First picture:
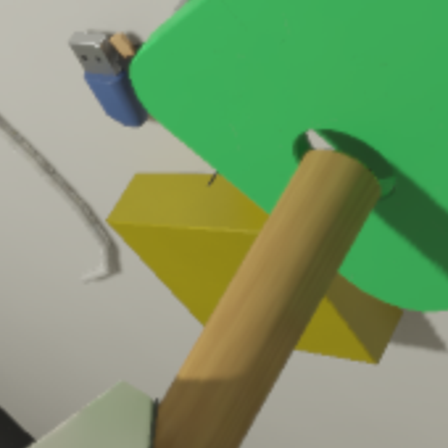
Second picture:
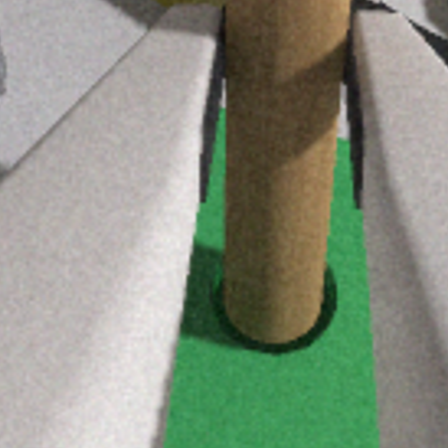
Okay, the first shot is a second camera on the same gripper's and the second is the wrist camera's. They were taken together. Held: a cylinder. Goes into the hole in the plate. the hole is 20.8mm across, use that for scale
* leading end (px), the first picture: [344, 172]
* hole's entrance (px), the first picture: [343, 167]
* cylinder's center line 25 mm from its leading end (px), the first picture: [283, 279]
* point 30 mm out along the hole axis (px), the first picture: [276, 291]
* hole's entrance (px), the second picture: [273, 292]
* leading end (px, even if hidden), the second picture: [272, 301]
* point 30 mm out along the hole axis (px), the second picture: [277, 201]
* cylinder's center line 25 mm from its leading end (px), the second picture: [277, 211]
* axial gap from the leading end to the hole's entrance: 3 mm
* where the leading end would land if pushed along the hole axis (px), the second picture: [272, 308]
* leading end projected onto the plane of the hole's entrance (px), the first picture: [350, 161]
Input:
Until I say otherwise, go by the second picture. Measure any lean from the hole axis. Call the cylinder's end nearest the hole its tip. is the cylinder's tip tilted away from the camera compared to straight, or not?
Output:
no
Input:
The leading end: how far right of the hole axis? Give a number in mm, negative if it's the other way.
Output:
0
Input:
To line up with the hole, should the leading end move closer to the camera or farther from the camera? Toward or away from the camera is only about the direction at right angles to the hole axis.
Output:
farther
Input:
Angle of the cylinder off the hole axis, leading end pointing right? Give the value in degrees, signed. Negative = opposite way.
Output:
-0.4
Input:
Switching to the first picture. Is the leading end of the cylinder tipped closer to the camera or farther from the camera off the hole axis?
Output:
closer
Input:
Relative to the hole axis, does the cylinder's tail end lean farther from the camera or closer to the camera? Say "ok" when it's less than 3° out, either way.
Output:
farther
